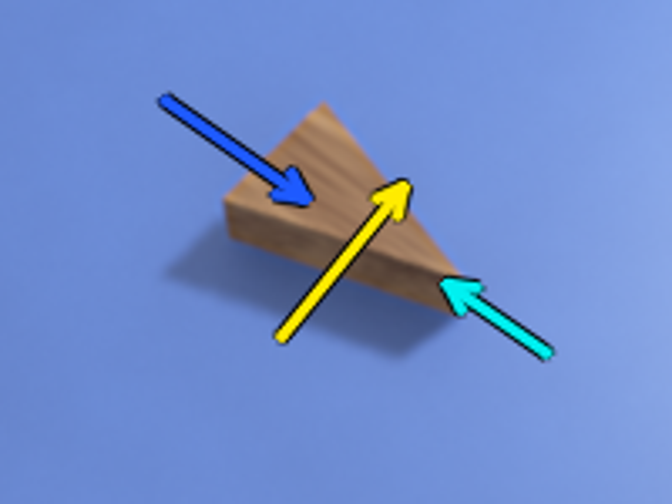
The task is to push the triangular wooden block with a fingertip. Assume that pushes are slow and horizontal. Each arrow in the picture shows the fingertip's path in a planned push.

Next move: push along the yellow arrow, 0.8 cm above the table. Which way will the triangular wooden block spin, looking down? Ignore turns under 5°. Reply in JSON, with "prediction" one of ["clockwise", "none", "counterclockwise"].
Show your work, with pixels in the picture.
The push goes from (281, 336) to (404, 186).
In the picture, it goes mostly up.
The center of mass is at (336, 210). Projected to the push's height, it's at (336, 215).
The push's line passes right of the center of mass.
Pushing up, right of the center of mass, turns it counterclockwise.
Answer: {"prediction": "counterclockwise"}
